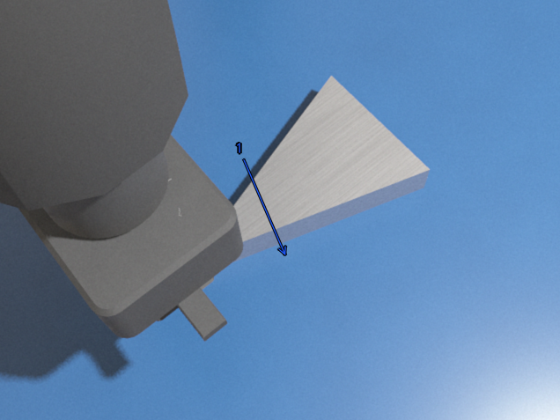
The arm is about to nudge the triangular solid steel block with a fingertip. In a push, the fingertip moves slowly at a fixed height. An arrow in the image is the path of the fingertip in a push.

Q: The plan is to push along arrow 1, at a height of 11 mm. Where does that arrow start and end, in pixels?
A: From (243, 159) to (284, 254)

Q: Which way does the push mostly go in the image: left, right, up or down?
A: down

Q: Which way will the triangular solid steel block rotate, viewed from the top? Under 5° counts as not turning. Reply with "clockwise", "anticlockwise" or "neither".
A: anticlockwise
